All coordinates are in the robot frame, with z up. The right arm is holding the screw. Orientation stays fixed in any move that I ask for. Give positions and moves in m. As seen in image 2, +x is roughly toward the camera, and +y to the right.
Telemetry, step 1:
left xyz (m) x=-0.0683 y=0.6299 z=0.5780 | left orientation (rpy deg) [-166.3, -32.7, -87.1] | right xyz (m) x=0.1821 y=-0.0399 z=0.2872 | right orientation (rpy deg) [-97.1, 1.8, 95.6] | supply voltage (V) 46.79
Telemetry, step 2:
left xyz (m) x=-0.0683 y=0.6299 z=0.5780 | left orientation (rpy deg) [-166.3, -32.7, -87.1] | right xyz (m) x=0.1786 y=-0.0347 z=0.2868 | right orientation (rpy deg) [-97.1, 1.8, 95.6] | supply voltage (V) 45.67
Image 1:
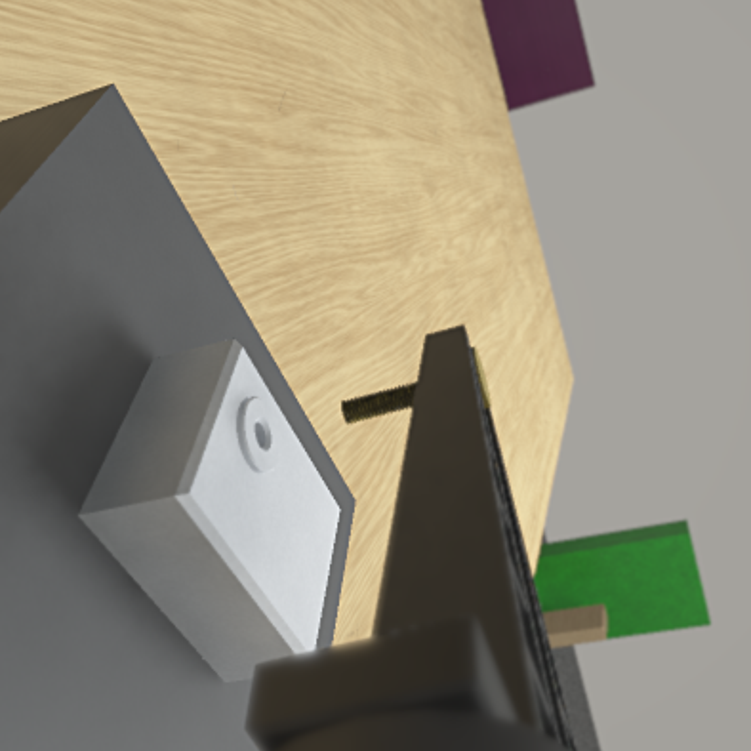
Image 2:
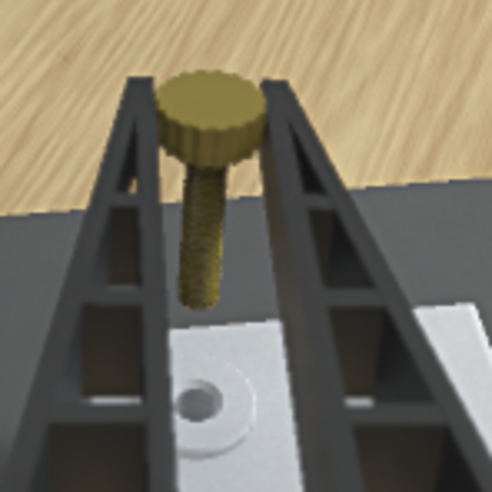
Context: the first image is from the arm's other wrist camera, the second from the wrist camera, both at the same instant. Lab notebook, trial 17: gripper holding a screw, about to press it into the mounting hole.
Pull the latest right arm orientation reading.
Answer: [-97.1, 1.8, 95.6]
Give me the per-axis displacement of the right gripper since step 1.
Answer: x=-0.0035 y=0.0052 z=-0.0004
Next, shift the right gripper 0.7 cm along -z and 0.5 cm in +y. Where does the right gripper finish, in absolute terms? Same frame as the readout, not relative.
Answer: x=0.1786 y=-0.0297 z=0.2798
